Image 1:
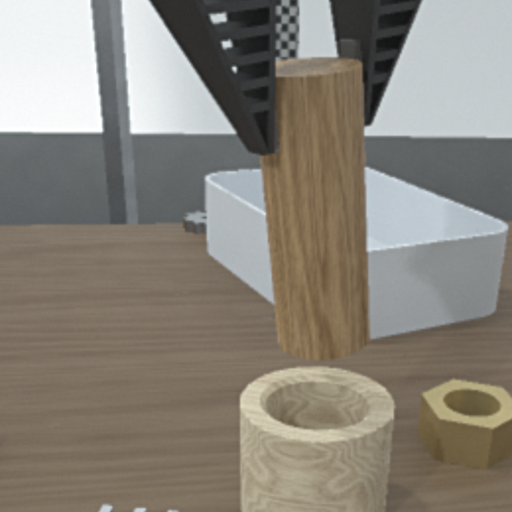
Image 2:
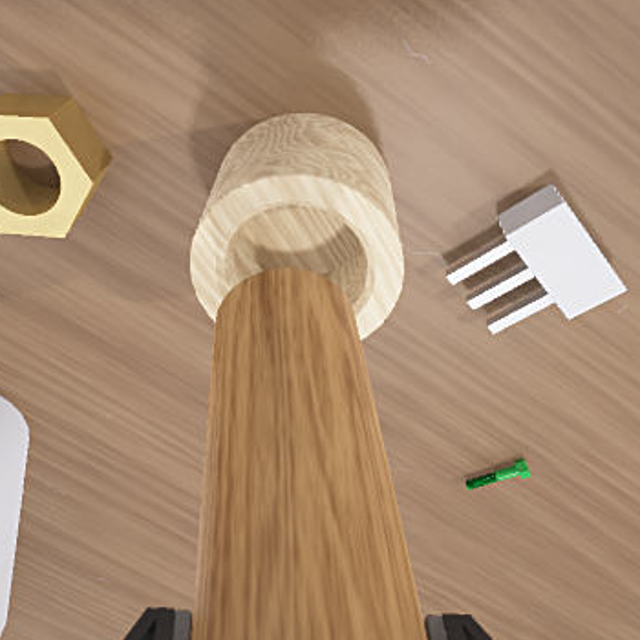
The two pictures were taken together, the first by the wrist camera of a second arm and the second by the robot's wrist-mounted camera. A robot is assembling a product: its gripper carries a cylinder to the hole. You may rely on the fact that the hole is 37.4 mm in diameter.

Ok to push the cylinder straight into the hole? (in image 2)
No. Tilt the cylinder's back end 6° to the left, pivoting on its leading end. Then guide it straight in.
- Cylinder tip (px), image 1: (324, 337)
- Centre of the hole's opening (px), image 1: (317, 400)
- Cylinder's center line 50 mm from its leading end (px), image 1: (314, 194)
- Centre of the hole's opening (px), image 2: (294, 273)
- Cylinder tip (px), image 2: (285, 326)
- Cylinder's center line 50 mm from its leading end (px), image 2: (298, 519)
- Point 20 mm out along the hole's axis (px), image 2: (289, 319)
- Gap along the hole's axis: 24.7 mm
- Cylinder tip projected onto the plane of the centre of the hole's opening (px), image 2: (291, 269)
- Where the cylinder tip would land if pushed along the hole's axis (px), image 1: (321, 400)

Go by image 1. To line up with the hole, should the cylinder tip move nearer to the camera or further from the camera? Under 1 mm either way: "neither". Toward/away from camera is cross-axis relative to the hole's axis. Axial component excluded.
neither
